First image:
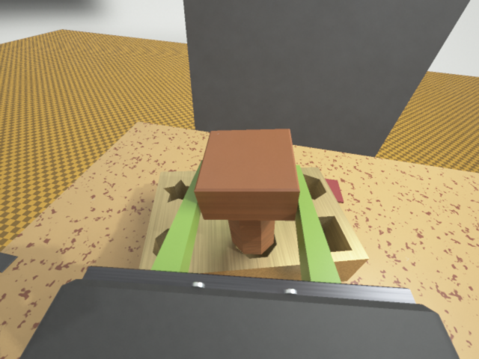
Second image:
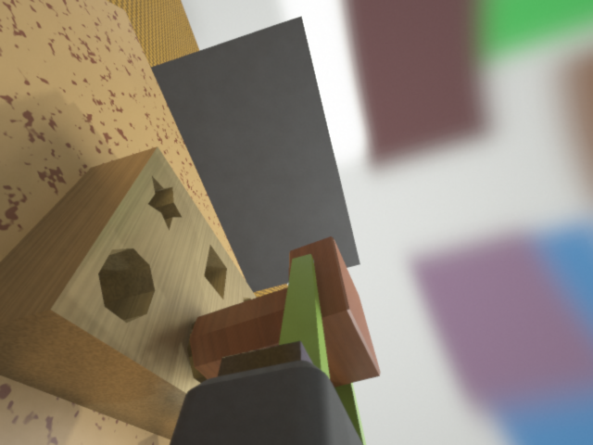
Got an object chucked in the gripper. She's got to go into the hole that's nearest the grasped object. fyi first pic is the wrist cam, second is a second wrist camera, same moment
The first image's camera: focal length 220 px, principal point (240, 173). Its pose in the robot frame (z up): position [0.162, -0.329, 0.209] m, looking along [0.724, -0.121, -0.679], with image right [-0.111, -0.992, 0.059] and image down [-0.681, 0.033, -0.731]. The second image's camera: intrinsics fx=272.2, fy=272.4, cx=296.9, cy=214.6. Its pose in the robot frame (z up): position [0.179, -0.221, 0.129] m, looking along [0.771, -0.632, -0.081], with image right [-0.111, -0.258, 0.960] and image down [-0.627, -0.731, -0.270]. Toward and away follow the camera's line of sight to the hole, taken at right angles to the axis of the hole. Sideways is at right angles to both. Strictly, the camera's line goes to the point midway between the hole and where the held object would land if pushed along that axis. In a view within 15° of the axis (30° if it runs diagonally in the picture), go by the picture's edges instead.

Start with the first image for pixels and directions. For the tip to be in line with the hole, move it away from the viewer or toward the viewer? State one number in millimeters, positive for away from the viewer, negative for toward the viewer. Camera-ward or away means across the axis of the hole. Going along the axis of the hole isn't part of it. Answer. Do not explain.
-0.3
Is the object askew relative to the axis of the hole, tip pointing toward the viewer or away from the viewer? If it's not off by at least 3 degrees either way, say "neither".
away
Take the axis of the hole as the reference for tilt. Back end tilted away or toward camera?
toward
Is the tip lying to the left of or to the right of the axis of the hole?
left
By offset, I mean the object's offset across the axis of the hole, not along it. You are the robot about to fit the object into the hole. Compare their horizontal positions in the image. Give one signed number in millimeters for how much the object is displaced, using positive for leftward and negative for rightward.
+2.2 mm
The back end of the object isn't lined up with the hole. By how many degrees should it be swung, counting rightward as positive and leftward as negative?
+7°
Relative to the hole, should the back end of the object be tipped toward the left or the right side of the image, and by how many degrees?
Toward the right side, 7 degrees
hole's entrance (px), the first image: (255, 238)
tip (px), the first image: (252, 234)
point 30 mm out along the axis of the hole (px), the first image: (259, 216)
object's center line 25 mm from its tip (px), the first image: (251, 217)
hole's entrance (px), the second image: (205, 349)
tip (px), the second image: (210, 344)
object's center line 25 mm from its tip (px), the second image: (249, 333)
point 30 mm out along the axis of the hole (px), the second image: (254, 337)
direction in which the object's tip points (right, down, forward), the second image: [-0.92, 0.35, 0.19]
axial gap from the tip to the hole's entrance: 4.0 mm
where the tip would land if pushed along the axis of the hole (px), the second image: (203, 346)
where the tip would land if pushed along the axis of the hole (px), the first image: (252, 237)
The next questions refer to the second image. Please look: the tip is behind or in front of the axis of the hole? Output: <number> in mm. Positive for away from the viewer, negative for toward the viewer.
-1.3
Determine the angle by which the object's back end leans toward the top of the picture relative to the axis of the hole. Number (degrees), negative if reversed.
2
